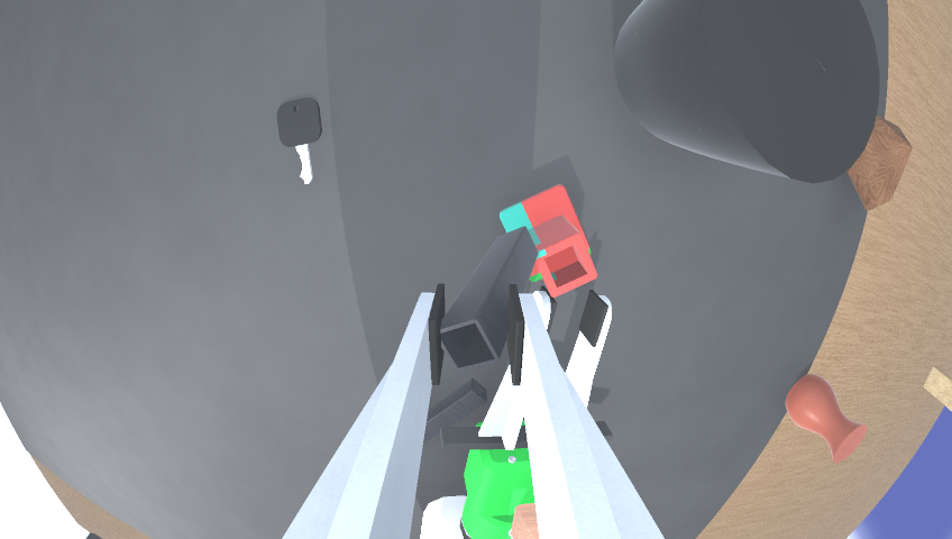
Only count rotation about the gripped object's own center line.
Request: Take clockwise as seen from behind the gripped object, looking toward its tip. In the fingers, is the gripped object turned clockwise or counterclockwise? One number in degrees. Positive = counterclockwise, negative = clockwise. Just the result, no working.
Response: 28

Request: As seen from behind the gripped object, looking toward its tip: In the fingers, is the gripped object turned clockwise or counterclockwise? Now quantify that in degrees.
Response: Counterclockwise, 28°

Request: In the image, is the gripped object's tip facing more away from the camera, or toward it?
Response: Away

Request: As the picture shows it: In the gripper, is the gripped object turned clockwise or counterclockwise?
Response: Counterclockwise

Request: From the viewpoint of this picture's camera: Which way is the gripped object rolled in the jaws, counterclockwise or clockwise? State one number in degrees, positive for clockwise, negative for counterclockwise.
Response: -28
